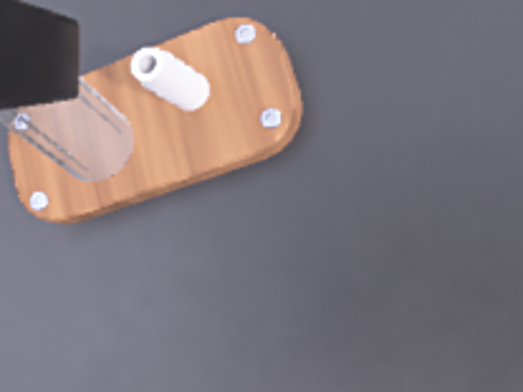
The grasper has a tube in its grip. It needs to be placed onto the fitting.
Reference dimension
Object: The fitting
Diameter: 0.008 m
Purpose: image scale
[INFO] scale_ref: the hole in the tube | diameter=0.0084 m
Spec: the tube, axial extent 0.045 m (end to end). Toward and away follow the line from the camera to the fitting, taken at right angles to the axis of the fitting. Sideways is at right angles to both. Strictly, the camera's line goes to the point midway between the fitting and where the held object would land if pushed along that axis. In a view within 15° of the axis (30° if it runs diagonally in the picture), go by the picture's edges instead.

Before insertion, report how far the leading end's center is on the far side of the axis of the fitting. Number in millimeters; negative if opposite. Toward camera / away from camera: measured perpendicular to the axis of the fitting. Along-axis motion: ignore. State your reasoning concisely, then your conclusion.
Leading end at (98, 146), fitting at (147, 64)
Gap along the axis ≈ 30.8 mm
Pushed straight on, it lands at (173, 179)
Its miss has a component of 78.4 px nearer to the camera
Scale that way ≈ 4.93 px/mm
Offset = 78.4 / 4.93 = 15.9 mm
Answer: -15.9

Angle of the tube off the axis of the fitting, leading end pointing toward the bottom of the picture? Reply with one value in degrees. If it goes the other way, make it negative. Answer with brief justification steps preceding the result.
Leading end at (98, 146)
10 mm back along its center line: (69, 122)
If it were straight, that would be at (68, 133)
The difference has a component of 9.8 px toward the top of the picture
At about 6.66 px/mm, that's 9.8 / 6.66 = 1.5 mm
Its rear end leans asin(1.5 / 10) = 9° that way, so its leading end points toward the bottom of the picture
Answer: 9

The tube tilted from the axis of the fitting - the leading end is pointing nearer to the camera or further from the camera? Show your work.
If it were straight, the tube would be seen about 29° from end-on
It's seen about 34° from end-on
Its rear end leans 34 - 29 = 5° further from the camera, so its leading end points nearer to the camera
Answer: Nearer

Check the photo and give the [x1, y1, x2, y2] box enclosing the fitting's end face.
[131, 48, 162, 80]

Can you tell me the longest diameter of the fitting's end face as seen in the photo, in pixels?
33 px

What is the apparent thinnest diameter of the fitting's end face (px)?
29 px

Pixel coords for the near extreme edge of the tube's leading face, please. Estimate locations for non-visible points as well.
(127, 162)
